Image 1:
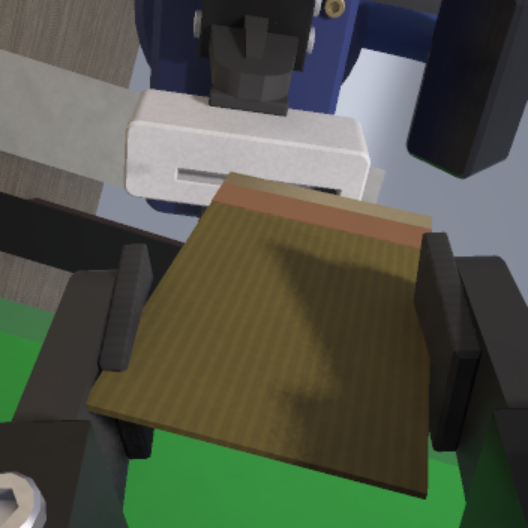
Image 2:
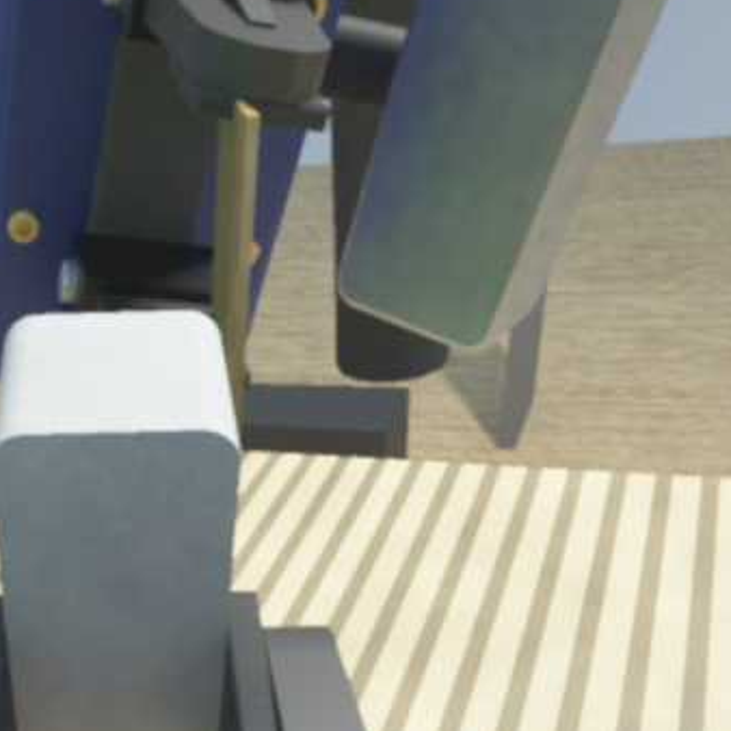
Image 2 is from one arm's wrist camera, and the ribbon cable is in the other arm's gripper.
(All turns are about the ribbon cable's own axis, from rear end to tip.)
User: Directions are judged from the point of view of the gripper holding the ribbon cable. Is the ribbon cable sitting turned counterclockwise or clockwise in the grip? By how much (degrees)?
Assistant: clockwise, 11°

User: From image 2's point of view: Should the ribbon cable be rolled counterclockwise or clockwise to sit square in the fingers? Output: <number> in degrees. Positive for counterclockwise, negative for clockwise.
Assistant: -11

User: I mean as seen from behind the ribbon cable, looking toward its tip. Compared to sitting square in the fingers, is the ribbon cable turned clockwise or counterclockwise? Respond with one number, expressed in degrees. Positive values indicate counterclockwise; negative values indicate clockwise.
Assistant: -11
